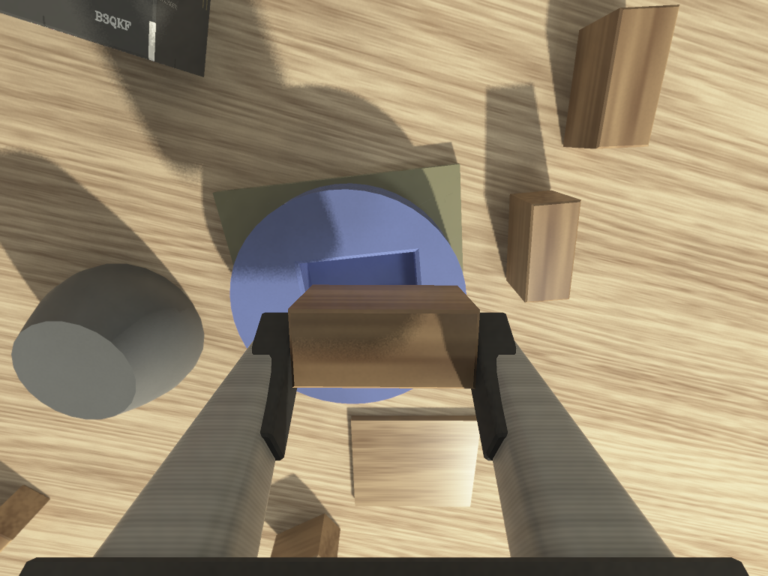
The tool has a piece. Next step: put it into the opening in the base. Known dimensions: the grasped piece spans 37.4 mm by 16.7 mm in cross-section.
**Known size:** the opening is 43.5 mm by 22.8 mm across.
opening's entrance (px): (360, 287)
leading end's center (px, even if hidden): (384, 315)
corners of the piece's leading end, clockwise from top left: (315, 286), (454, 287), (451, 343), (317, 342)
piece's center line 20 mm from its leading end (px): (383, 342)
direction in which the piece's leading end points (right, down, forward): [0.01, -0.21, 0.98]
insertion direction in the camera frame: [0.00, -0.39, 0.92]
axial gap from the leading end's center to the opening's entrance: 42 mm
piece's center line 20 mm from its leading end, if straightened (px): (384, 358)
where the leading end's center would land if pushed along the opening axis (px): (384, 263)
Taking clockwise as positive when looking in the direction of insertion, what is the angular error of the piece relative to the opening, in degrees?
6.3°
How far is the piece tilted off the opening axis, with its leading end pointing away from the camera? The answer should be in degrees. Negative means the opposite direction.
10.6
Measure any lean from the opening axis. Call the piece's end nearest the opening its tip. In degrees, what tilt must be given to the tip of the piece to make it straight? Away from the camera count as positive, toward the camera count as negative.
-10.6°
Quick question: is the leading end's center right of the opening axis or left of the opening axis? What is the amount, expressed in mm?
right, 8 mm
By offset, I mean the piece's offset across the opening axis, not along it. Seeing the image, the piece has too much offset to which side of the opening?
The right
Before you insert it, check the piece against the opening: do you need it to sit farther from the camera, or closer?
Farther
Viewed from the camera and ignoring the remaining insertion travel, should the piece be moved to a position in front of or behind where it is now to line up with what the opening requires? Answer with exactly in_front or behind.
behind
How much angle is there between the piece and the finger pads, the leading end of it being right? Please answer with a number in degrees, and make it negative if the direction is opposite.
0.6
